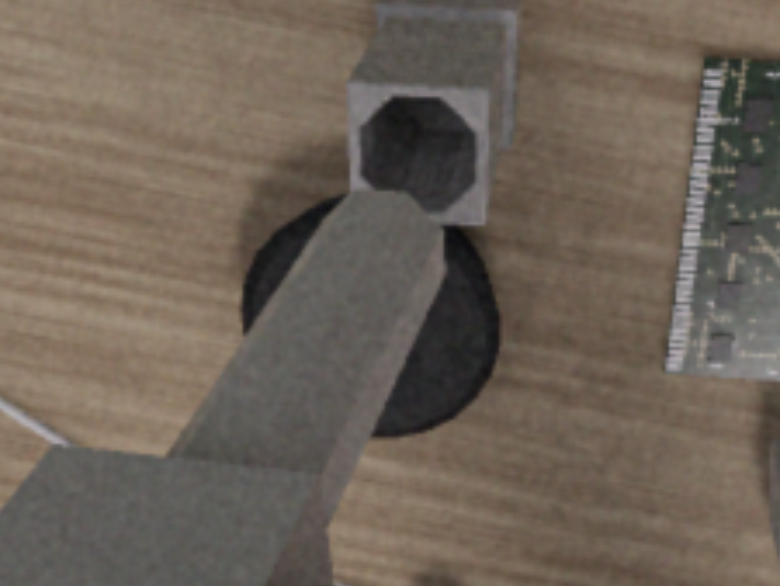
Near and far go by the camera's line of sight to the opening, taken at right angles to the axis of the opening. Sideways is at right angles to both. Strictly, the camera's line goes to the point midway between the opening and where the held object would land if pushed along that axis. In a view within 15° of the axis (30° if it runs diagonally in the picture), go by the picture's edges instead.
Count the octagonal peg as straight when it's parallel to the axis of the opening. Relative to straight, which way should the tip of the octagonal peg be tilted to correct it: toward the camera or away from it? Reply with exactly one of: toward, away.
away
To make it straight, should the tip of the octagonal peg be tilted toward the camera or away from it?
The tip should be tilted 7.7° away from the camera.
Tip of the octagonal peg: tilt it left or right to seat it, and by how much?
Left by 4.9°
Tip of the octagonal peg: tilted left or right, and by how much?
Right by 4.9°
